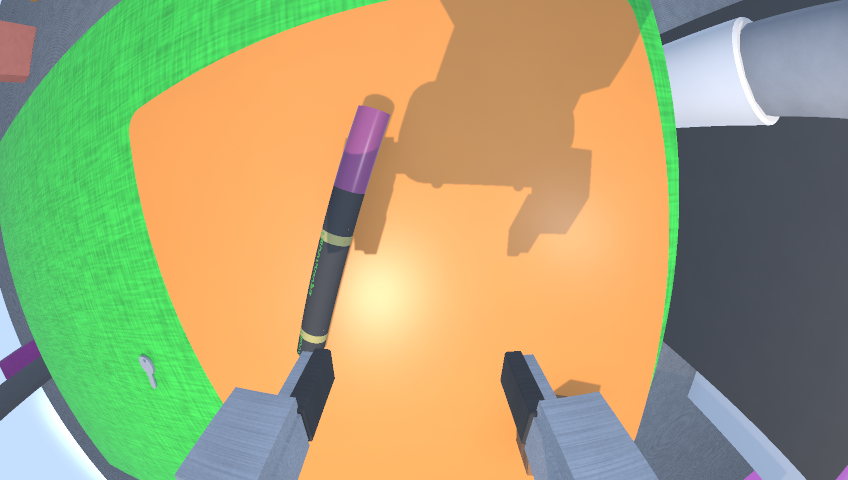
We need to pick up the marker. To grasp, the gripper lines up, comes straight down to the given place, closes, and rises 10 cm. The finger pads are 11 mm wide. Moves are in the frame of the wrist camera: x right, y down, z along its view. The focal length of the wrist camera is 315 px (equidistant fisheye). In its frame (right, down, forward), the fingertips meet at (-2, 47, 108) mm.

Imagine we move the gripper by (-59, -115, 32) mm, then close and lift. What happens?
A finger hits the marker on the way in.

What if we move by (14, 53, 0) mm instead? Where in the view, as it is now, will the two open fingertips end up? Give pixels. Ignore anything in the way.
(376, 472) and (521, 467)

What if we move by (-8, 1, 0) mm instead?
(314, 364) and (482, 369)

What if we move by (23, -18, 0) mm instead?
(392, 321) and (561, 318)

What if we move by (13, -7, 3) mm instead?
(367, 345) and (532, 343)

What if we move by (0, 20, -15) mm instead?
(327, 429) and (507, 431)

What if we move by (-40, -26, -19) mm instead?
(207, 300) and (387, 313)

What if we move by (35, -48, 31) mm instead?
(426, 235) and (559, 237)
